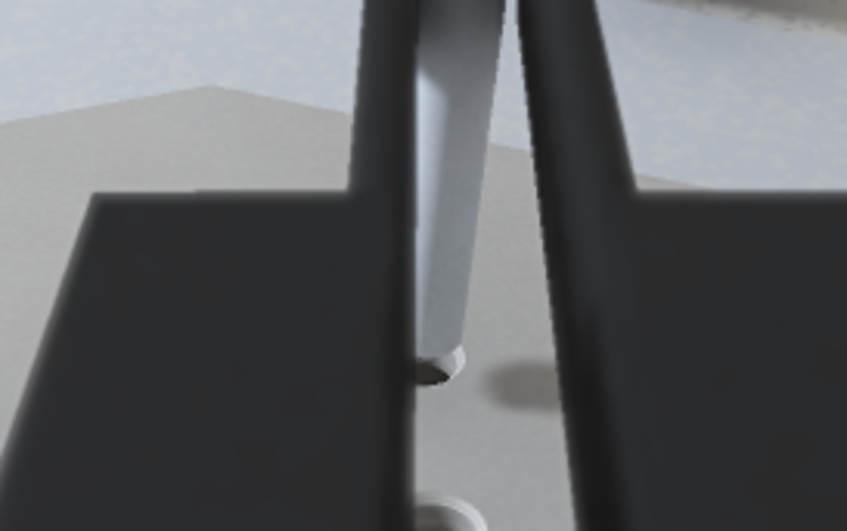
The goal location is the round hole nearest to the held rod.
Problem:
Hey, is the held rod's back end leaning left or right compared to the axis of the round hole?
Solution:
right
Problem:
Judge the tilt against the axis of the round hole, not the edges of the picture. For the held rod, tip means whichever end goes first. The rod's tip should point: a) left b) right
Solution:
b
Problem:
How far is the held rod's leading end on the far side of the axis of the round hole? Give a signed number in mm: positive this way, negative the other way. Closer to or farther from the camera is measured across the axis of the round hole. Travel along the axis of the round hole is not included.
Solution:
-3.9
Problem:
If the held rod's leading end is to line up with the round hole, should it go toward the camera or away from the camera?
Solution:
away
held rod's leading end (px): (422, 332)
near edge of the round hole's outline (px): (415, 381)
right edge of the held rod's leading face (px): (462, 336)
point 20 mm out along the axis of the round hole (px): (425, 167)
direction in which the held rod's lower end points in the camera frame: [-0.10, 0.91, 0.39]
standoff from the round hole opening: 5.4 mm
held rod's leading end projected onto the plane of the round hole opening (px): (419, 382)
